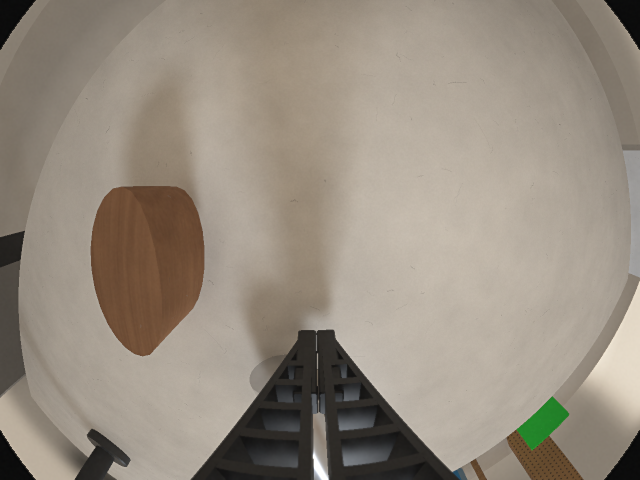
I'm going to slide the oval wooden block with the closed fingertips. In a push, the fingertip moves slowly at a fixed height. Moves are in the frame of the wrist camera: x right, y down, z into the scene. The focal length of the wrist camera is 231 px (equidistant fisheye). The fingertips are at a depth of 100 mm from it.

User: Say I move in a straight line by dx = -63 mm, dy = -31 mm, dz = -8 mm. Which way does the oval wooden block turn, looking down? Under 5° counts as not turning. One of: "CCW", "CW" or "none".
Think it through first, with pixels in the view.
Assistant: The push goes from (316, 340) to (179, 274).
In the view, it goes mostly left.
The center of mass is at (148, 268). Projected to the push's height, it's at (160, 262).
The push's line passes through the center of mass.
Pushing left, through the center of mass, slides it with almost no turn.
Answer: none
